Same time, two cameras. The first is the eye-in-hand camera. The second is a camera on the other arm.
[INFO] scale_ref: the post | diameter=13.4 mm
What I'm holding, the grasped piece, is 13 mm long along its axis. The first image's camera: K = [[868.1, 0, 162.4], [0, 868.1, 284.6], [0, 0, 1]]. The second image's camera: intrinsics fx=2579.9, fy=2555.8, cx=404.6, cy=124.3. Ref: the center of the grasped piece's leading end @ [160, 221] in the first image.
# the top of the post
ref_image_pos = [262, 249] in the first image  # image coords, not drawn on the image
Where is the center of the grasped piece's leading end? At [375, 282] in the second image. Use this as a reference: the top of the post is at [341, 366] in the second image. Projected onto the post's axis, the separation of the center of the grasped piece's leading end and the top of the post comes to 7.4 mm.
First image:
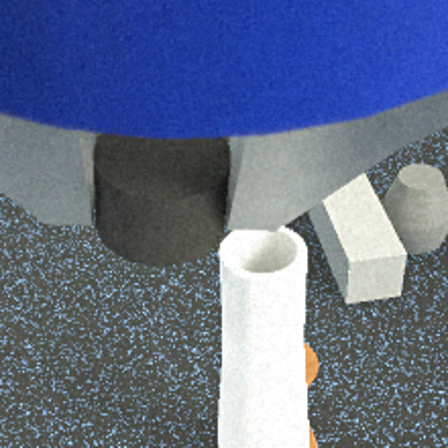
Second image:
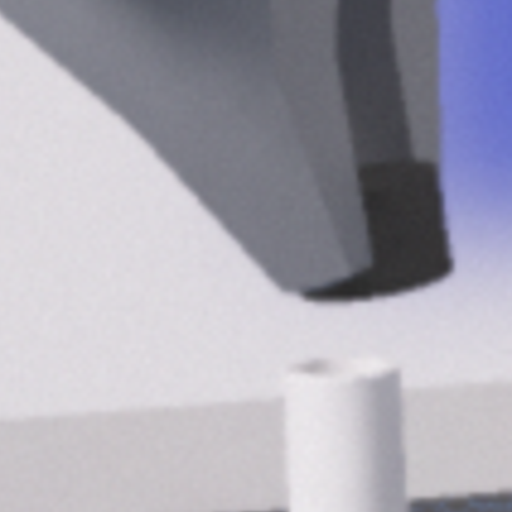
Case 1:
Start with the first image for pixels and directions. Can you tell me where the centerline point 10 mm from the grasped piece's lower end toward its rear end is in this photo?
[161, 169]
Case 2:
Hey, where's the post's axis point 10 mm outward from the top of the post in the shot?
[262, 197]
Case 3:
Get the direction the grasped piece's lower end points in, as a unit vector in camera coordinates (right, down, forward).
[-0.03, 0.67, 0.74]
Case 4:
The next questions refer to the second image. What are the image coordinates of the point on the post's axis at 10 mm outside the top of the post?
[337, 280]
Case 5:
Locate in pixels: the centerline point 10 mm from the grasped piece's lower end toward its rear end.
[362, 202]
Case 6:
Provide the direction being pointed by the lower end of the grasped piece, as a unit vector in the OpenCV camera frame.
[0.16, 0.97, 0.16]
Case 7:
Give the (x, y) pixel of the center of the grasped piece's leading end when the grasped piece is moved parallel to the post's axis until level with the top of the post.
[378, 342]
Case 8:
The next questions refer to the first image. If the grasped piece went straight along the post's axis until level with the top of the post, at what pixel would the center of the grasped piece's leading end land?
[163, 259]
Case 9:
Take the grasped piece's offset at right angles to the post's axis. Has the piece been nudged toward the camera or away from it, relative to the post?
Toward it
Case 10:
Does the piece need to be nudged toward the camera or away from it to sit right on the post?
Away from it
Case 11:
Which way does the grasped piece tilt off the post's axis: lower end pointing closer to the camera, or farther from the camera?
farther
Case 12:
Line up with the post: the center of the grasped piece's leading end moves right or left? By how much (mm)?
15.2 mm right
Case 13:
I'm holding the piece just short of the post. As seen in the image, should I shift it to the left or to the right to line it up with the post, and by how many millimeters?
To the right, 15.2 mm
